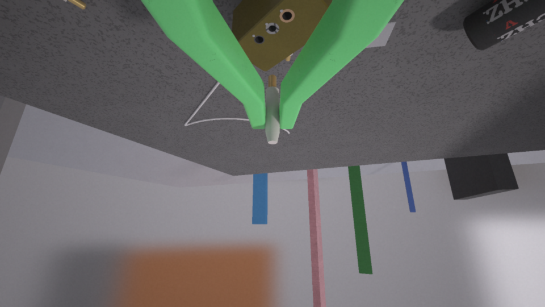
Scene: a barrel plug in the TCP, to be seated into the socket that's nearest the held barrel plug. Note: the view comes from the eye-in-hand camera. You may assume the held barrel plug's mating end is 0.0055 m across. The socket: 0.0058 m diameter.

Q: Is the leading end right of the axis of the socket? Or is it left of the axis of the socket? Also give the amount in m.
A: 0.0000 m

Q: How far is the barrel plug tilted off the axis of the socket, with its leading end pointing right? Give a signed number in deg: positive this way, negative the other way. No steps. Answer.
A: -0.3

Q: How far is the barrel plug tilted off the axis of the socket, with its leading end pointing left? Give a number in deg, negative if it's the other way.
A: +0.3

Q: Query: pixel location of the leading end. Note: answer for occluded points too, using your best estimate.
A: [272, 76]

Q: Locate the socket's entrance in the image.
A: [272, 28]

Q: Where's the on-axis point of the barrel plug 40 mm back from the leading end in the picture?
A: [272, 131]

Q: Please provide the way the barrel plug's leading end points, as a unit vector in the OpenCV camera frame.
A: [-0.01, -0.95, 0.31]

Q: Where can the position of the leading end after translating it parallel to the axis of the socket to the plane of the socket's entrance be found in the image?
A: [272, 27]
